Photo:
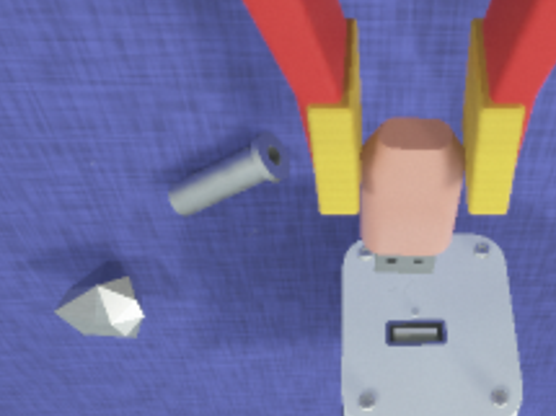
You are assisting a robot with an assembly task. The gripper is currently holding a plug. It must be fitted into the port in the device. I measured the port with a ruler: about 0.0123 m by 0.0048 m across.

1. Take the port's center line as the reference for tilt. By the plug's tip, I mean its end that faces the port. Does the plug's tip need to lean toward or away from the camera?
It needs to lean toward the camera.

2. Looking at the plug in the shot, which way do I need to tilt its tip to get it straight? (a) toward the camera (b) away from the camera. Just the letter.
a

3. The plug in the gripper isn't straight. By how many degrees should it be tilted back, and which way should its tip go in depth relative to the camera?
6.3°, tip toward the camera

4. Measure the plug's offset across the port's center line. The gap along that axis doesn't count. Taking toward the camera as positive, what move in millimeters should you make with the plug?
2.3 mm

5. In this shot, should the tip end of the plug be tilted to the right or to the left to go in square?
It should be tilted to the right.

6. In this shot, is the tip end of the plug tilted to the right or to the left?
It's tilted to the left.

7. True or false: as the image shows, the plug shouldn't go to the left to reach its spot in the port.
True

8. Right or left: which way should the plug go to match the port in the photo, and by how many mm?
Right, 3.2 mm

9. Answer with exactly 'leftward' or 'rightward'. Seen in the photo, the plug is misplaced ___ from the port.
leftward
